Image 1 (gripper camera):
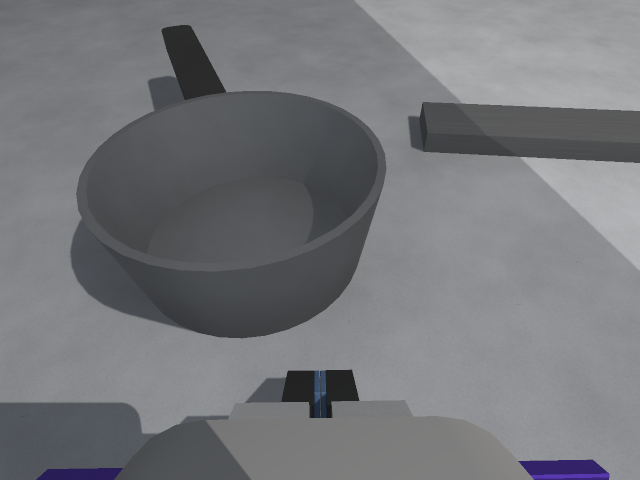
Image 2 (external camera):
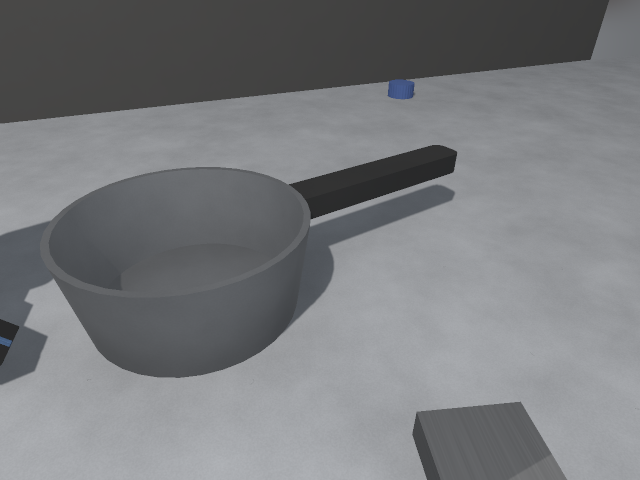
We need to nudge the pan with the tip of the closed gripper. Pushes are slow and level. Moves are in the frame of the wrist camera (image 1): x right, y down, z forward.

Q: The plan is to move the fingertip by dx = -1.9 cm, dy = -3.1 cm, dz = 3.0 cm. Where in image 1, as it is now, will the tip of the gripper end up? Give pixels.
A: [275, 291]

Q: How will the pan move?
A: It slides along with almost no turn.
